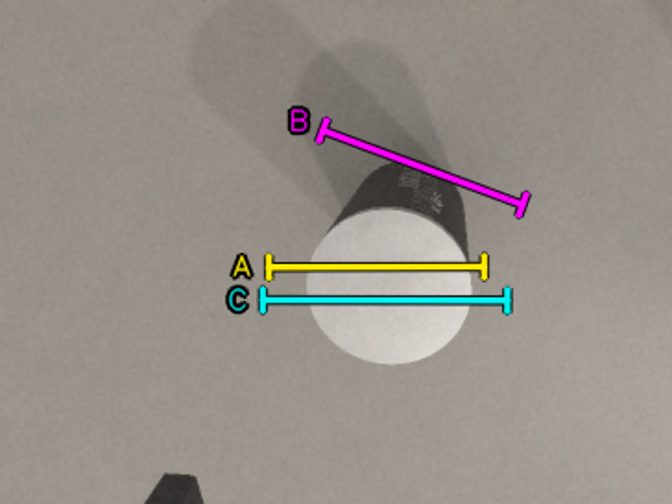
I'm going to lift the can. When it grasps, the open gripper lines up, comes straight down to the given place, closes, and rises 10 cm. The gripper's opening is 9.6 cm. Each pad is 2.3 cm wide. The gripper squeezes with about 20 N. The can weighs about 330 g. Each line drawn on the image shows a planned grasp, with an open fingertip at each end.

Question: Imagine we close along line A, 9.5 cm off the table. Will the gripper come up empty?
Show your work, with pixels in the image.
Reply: Open fingertips: [268, 267] and [484, 266]
Way in: clear.
The fingers overlap it by 2.7 cm from their tips.
Width at the pads: 6.6 cm
Once gripped, the pads press on it head-on.
Weight: about 330 g
Center of mass: [399, 245], 0.1 cm horizontally from the middle of where it's gripped
The pads can hold that.
Answer: No.
